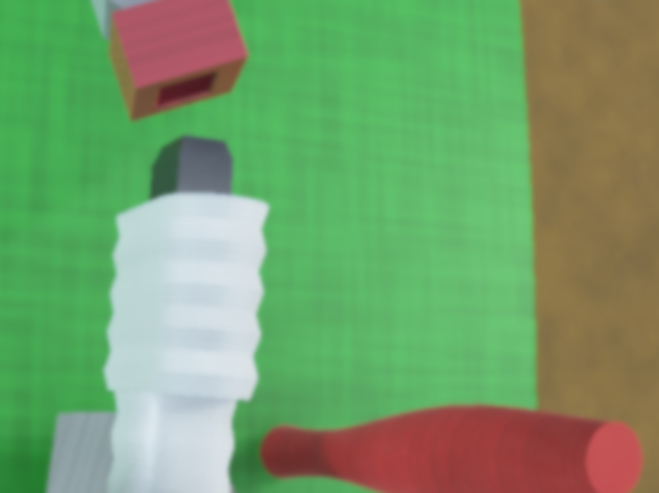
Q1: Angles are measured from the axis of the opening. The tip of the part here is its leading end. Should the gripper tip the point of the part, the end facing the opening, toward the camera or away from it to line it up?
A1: Toward the camera
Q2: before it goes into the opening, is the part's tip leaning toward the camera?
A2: no
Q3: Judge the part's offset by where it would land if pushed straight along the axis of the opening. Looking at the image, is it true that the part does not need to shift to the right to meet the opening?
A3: No
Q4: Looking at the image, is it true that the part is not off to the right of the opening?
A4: Yes
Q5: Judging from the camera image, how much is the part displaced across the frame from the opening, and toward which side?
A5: 1 mm toward the left
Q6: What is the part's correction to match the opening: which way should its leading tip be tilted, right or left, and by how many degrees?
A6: Left, 22 degrees
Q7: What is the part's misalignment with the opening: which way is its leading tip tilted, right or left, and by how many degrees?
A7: Right, 22 degrees
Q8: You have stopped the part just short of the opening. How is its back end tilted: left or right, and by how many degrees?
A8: Left, 22°
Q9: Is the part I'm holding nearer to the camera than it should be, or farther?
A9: It's nearer than it should be.
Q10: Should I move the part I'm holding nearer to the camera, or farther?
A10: I should move it farther.
